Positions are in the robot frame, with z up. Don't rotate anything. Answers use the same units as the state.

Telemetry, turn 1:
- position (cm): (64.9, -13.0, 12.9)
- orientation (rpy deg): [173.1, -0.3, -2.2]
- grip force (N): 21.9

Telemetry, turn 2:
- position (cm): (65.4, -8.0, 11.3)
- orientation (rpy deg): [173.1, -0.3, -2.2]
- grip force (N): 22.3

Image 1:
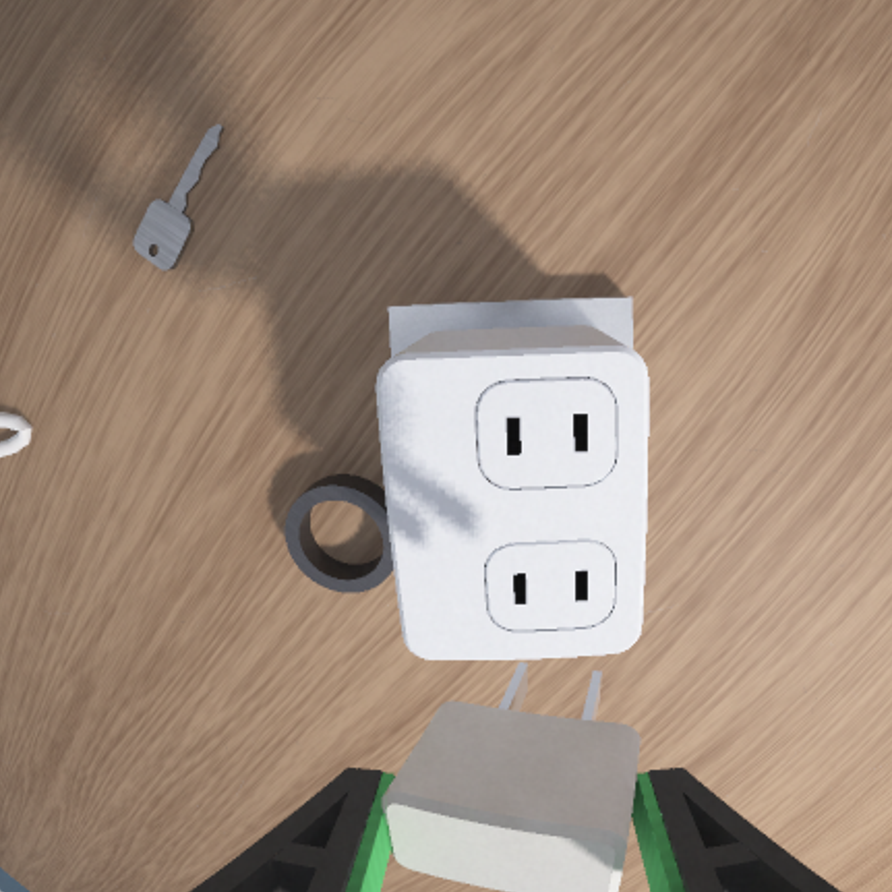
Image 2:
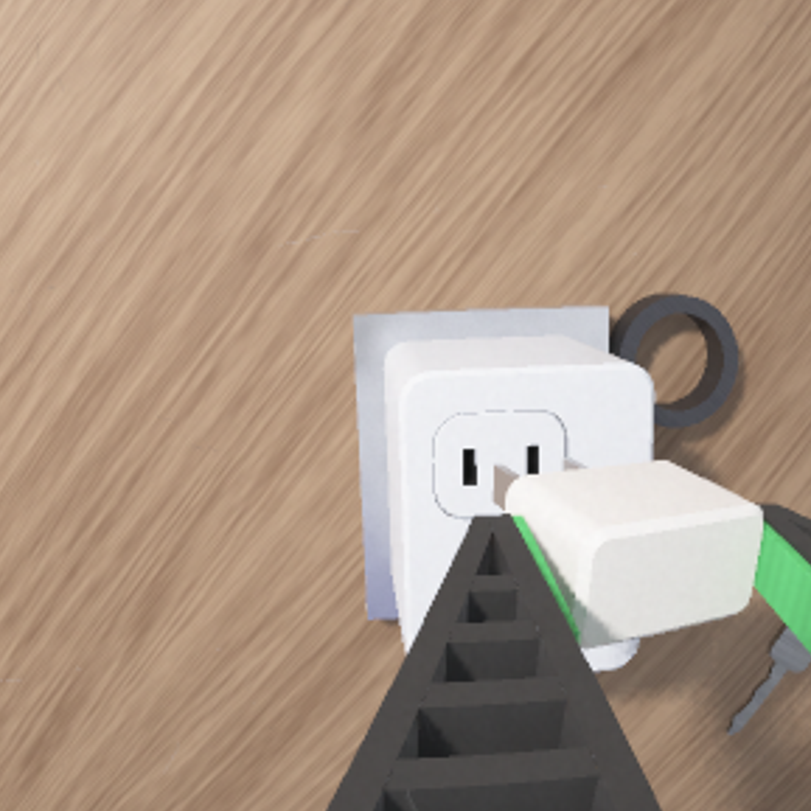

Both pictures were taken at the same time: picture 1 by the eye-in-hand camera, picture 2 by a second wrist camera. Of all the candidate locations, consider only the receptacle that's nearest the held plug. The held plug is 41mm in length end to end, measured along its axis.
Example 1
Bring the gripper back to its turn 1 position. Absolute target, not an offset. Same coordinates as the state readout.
(64.9, -13.0, 12.9)
